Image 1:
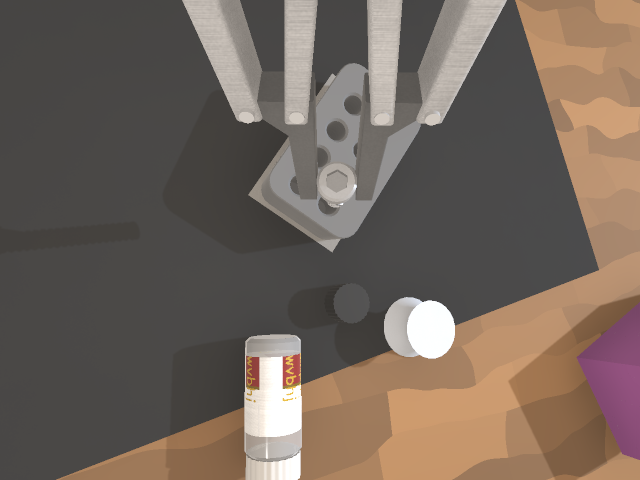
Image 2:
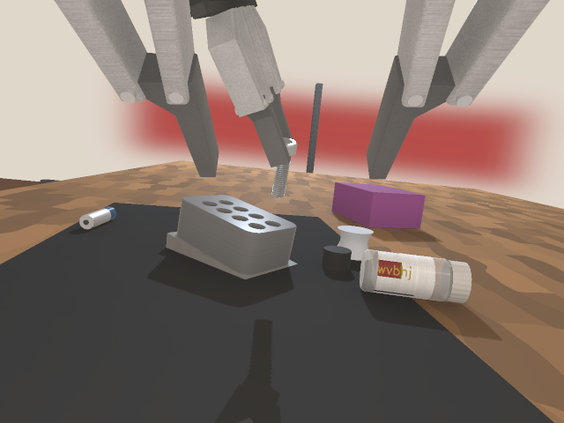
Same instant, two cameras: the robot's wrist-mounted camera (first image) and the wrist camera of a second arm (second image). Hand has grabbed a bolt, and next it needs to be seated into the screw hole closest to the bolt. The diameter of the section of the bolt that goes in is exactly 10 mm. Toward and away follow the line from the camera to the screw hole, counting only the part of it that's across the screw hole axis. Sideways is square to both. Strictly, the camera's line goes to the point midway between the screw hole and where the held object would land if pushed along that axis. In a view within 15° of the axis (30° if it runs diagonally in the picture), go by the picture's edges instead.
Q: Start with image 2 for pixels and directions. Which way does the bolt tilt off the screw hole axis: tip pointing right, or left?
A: right
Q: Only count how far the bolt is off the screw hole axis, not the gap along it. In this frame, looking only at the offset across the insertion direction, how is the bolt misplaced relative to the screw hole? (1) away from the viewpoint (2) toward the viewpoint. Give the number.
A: 2
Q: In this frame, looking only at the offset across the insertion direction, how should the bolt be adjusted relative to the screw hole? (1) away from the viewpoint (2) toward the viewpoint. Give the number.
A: 1
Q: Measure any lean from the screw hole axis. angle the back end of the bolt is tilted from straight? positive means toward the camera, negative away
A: +16.4°
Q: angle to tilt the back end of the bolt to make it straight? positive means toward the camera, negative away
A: -16.4°
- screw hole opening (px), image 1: (328,204)
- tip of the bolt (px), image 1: (335,197)
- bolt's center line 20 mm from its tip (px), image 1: (336,191)
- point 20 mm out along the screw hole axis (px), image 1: (339,199)
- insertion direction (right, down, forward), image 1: [-0.27, 0.04, 0.96]
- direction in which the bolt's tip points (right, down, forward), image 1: [0.01, 0.05, 1.00]
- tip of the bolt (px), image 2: (278,195)
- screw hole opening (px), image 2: (272,223)
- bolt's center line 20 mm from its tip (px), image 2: (281,171)
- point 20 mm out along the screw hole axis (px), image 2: (277,199)
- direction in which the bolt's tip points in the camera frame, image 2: [-0.15, 0.84, 0.52]
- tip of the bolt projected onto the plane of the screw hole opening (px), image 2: (271,224)
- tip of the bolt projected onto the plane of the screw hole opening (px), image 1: (322,203)
